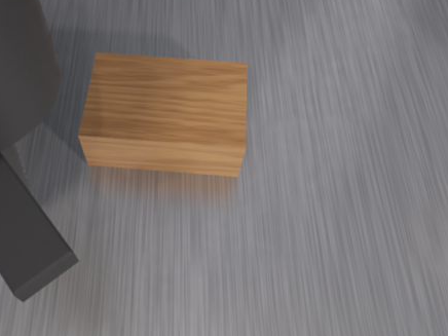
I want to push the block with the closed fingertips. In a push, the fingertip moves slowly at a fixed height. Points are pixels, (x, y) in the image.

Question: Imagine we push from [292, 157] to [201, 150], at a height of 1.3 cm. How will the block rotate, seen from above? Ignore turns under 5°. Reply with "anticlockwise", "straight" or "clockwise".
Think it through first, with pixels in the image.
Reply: In the image, it goes mostly left.
The center of mass is at [166, 114].
The push's line passes below the center of mass.
Pushing left, below the center of mass, turns it clockwise.
Answer: clockwise
